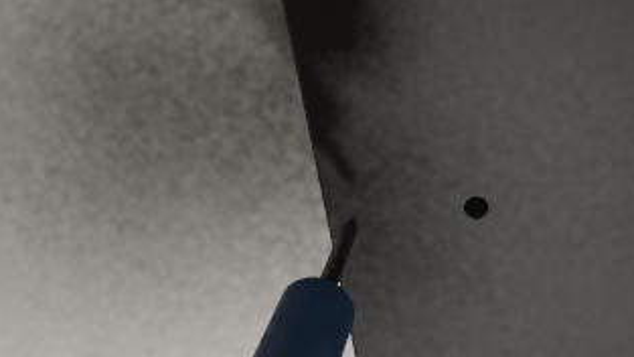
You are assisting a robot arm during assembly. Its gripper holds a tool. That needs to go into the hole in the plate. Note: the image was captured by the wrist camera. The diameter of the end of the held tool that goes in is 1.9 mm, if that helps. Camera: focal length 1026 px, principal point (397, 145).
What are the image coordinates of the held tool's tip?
(353, 218)
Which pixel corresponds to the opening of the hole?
(476, 207)
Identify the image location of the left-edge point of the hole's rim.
(463, 207)
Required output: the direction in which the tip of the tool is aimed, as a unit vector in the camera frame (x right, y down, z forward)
[0.14, -0.37, 0.92]
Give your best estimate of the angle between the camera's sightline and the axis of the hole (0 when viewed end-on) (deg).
25.4
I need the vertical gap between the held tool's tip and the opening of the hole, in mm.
5.2
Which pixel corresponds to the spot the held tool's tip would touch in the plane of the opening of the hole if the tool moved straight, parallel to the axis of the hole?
(355, 199)
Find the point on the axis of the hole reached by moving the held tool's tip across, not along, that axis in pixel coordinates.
(479, 226)
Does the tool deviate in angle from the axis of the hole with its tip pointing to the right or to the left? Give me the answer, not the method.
Right
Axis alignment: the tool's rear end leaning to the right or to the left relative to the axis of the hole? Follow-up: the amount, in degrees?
7.4° left
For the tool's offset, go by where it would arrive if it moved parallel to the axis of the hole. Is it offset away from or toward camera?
Toward
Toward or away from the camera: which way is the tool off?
Toward the camera
